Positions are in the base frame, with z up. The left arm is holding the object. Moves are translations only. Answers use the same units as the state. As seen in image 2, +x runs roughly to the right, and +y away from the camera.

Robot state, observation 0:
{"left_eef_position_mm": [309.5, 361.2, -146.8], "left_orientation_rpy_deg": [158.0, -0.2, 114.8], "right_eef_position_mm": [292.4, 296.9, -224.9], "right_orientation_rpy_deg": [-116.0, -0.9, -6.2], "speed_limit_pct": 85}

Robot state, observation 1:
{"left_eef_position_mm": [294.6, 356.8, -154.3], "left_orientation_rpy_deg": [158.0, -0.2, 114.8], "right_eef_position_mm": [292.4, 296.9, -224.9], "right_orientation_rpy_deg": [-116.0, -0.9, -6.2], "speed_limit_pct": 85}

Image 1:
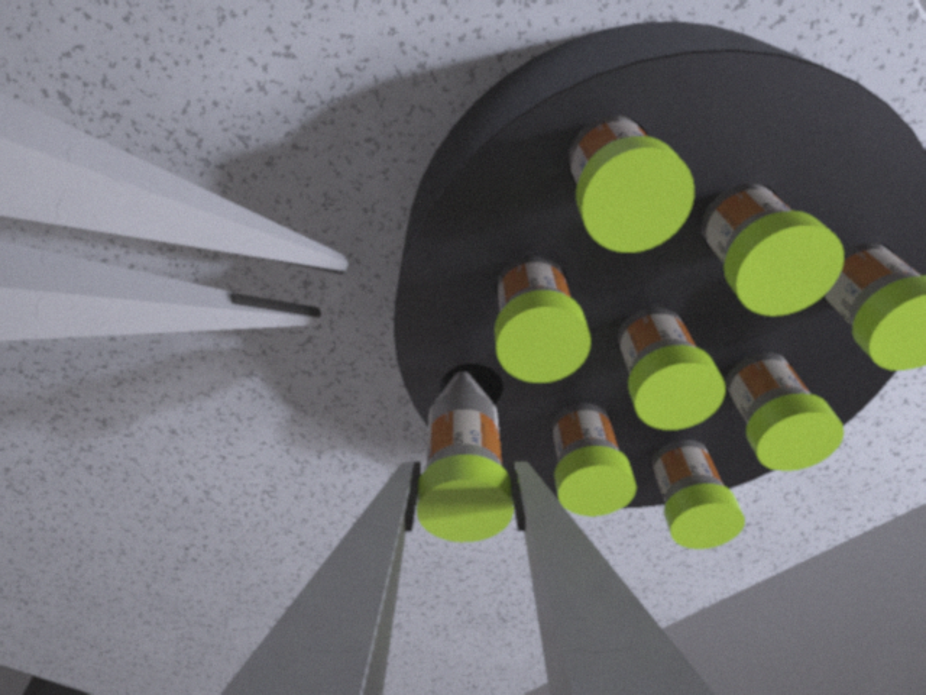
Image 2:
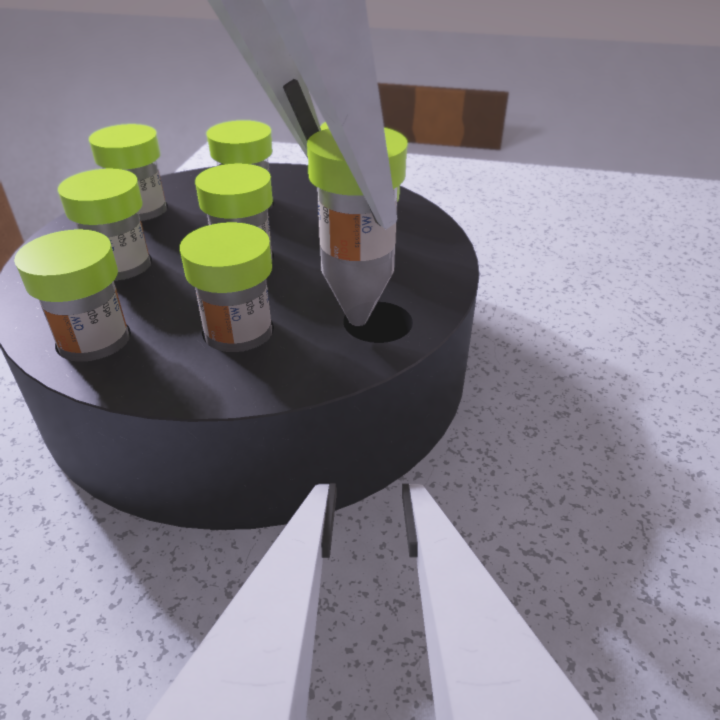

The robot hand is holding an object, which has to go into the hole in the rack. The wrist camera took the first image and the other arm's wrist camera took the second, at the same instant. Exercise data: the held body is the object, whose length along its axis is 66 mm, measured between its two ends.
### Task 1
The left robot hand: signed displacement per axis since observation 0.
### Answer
[-14.9, -4.4, -7.5]
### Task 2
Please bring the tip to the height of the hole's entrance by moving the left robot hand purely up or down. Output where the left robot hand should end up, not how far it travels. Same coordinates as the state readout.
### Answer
[294.6, 356.8, -161.2]
